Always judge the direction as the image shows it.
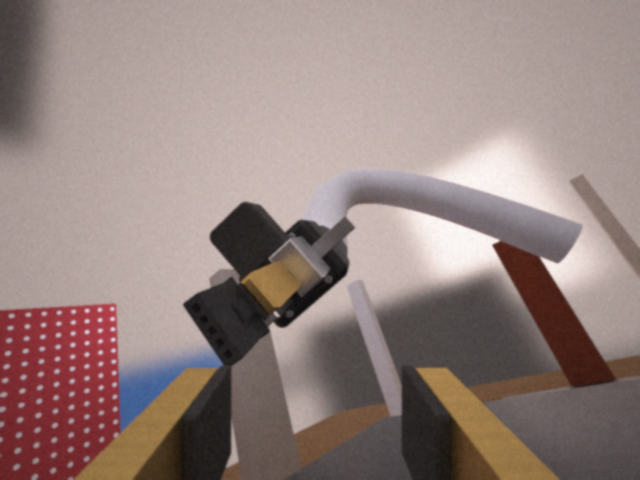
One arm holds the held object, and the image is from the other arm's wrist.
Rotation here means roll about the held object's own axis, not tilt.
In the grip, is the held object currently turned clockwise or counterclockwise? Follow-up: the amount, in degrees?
clockwise, 6°
